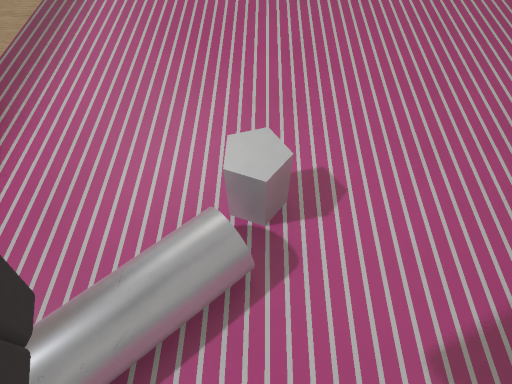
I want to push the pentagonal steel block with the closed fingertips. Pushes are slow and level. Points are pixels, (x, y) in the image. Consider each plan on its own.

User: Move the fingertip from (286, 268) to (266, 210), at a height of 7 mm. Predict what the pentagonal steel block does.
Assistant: It slides along with almost no turn.

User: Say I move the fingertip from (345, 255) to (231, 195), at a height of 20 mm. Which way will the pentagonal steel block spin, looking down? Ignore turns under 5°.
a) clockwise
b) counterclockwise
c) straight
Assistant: a

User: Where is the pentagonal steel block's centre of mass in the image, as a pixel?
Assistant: (255, 178)
